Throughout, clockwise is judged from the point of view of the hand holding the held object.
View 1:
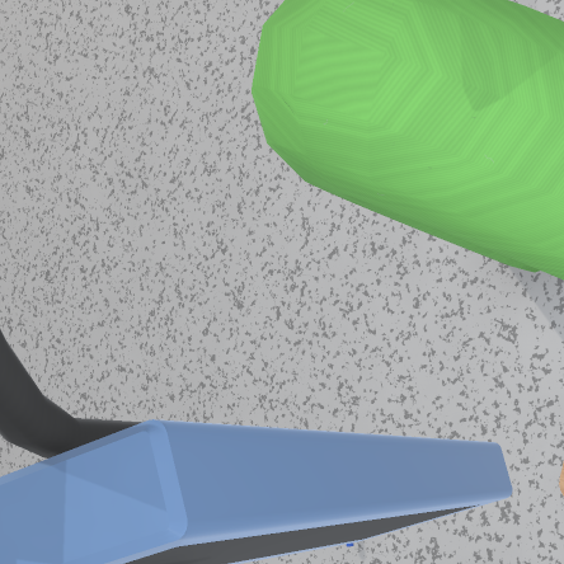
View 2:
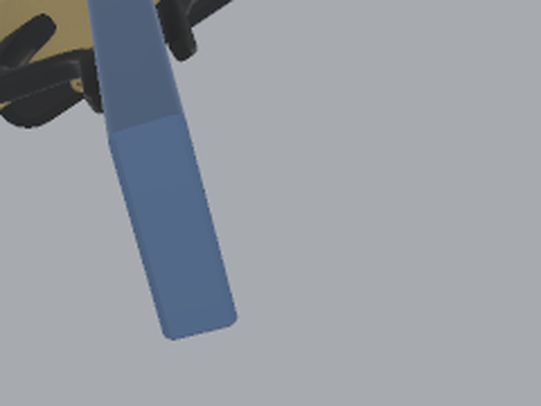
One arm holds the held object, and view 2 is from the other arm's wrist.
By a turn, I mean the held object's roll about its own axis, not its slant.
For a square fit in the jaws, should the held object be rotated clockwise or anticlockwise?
clockwise
